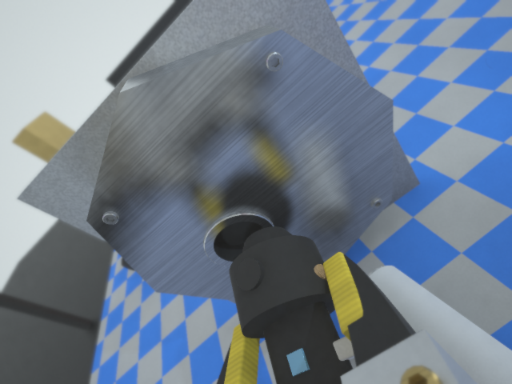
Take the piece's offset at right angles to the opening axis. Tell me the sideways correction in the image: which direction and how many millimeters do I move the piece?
Left, 10.0 mm
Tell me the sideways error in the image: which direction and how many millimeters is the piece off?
Right, 10.0 mm
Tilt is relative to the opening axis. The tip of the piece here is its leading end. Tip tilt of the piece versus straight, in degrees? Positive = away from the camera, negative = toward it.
-13°
